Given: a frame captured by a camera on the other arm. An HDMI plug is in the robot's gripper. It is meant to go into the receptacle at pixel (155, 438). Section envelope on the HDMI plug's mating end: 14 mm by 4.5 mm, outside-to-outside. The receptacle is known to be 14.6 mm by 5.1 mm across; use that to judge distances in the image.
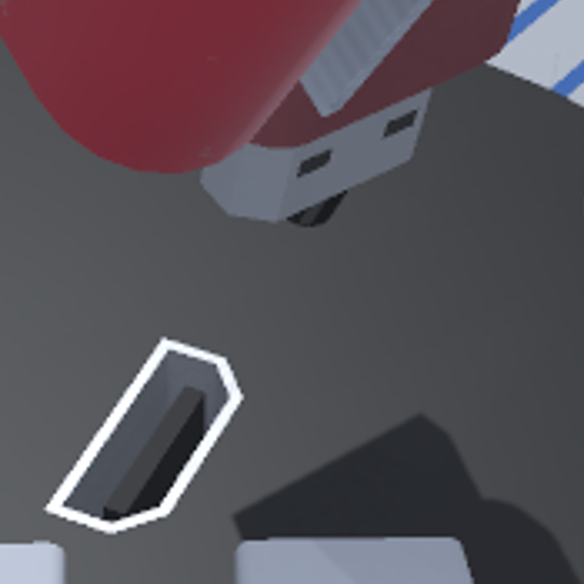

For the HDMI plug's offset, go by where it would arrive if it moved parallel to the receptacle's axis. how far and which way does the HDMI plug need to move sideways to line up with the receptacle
9.0 mm left

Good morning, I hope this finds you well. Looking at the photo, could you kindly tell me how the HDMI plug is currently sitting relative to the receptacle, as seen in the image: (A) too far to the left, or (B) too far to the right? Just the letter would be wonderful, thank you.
B

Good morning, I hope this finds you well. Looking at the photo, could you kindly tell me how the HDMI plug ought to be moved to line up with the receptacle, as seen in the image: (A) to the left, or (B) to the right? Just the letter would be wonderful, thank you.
A

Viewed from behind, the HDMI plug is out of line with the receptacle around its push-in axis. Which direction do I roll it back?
Counterclockwise

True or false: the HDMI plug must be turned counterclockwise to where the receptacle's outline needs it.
True

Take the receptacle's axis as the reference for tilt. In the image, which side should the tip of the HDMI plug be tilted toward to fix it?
Right

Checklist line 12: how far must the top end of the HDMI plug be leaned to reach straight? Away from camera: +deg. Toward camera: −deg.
9°

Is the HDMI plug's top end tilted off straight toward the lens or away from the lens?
Toward the lens, 9 degrees.

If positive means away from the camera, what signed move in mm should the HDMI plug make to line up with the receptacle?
-8.2 mm

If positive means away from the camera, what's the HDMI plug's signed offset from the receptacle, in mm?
+8.2 mm
